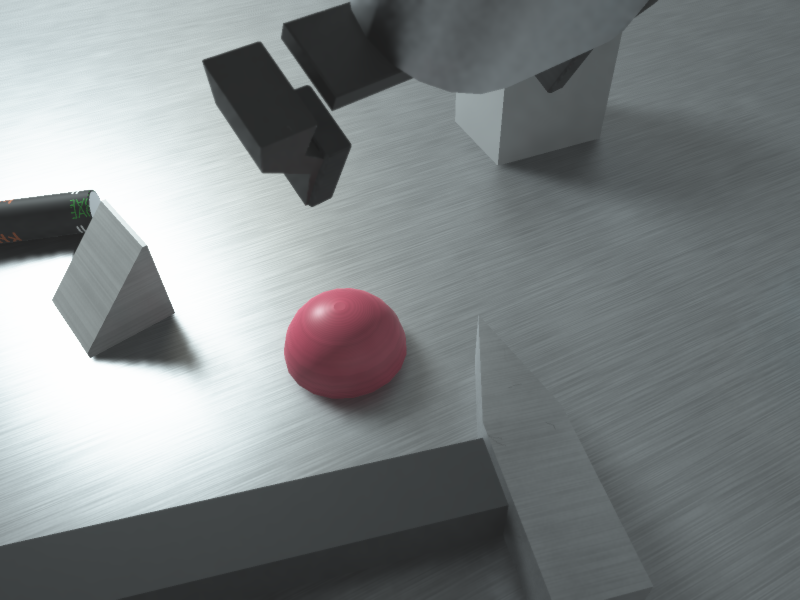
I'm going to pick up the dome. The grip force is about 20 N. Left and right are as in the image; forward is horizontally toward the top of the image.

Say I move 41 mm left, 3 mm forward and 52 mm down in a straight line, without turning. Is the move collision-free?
Yes
